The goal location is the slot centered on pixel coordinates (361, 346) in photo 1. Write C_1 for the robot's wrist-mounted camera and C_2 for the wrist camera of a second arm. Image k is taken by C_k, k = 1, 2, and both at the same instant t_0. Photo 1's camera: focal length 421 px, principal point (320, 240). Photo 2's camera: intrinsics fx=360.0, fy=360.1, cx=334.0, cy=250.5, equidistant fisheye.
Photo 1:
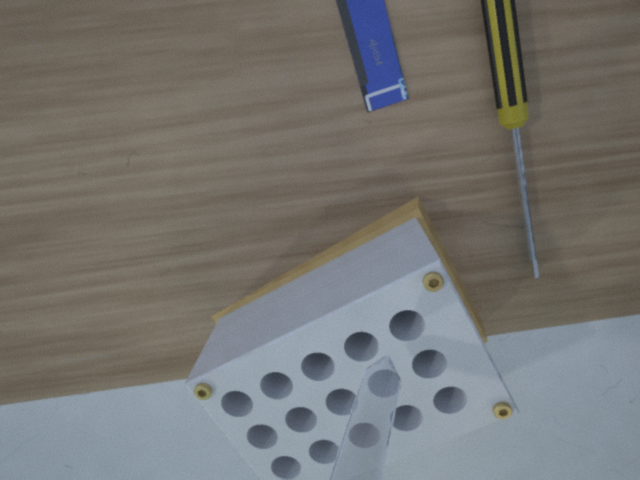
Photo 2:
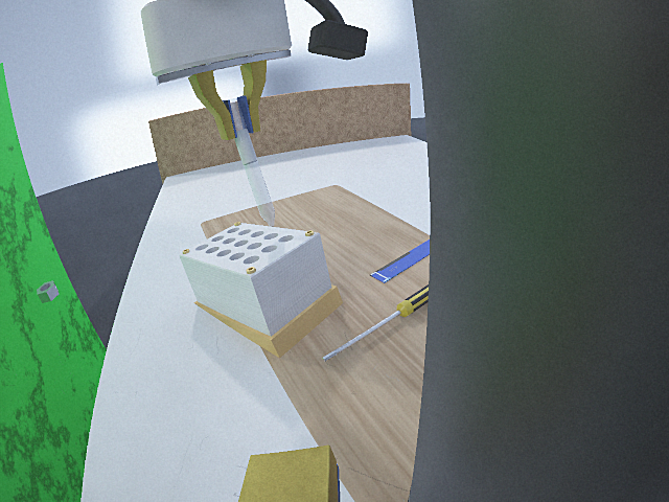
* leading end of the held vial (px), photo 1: (387, 359)
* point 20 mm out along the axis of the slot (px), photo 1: (364, 383)
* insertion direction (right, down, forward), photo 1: [0.05, -0.33, 0.94]
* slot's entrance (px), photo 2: (270, 236)
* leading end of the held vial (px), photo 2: (272, 226)
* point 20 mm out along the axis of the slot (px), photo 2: (264, 213)
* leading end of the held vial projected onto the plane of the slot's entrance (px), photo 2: (275, 238)
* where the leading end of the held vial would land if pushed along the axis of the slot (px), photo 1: (384, 341)

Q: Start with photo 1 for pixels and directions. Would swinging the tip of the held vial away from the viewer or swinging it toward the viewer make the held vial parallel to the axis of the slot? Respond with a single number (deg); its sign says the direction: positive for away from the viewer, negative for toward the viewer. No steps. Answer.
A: 0

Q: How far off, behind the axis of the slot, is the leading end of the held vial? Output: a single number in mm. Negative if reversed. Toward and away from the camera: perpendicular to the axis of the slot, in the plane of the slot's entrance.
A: -1.1

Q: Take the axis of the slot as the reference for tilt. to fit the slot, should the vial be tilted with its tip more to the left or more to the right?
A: left
